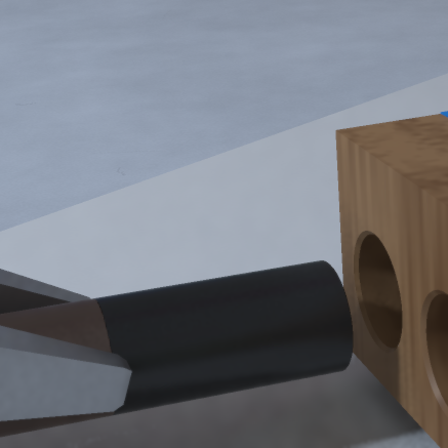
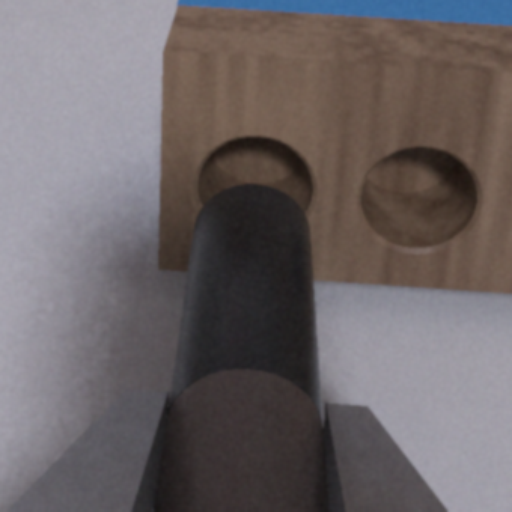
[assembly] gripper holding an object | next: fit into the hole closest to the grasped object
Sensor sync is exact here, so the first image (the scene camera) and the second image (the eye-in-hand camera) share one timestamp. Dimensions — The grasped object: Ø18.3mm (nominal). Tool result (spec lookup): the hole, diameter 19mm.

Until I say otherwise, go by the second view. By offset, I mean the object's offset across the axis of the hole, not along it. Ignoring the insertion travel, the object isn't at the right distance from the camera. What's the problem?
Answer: It's too far from the camera.
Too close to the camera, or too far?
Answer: Too far.
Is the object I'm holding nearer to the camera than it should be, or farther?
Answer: It's farther than it should be.
